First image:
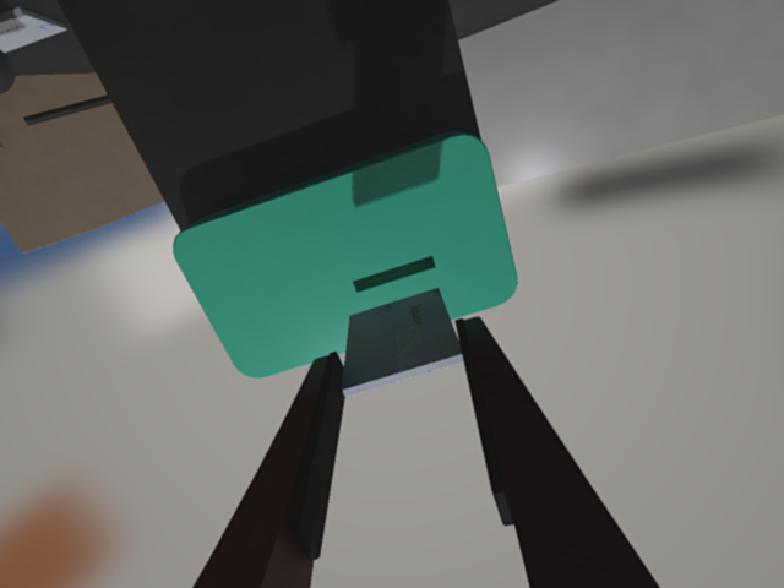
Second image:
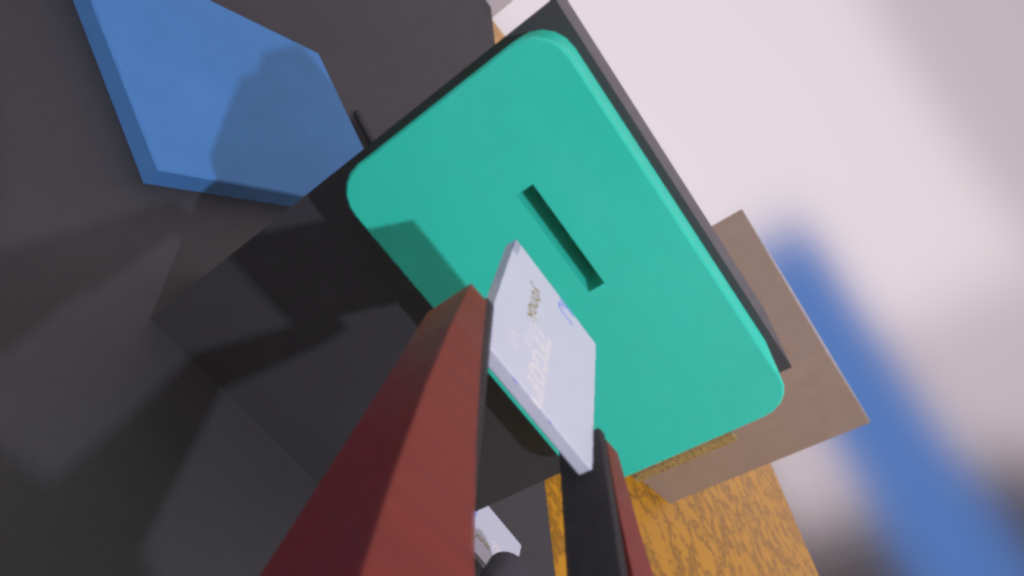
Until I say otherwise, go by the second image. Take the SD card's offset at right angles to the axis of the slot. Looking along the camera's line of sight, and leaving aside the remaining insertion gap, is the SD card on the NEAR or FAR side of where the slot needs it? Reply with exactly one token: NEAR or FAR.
FAR
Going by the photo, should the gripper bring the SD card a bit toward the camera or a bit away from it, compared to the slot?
A bit toward the camera, 1 mm.
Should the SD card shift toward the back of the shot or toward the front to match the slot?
Toward the front
